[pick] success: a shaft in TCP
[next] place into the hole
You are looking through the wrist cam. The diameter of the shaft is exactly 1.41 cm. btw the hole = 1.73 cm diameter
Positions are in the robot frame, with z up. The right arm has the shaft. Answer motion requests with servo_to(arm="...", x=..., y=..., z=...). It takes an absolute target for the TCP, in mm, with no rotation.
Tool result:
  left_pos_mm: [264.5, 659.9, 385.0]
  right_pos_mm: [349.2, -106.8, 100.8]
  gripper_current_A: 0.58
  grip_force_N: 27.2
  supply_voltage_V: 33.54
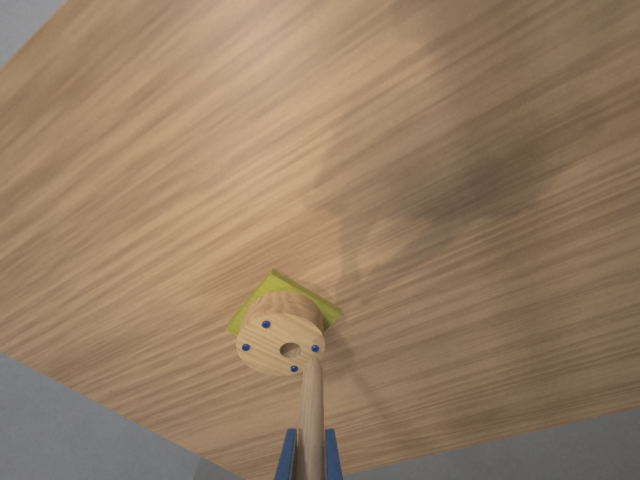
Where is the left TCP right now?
[264.5, 659.9, 385.0]
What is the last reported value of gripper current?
0.58 A
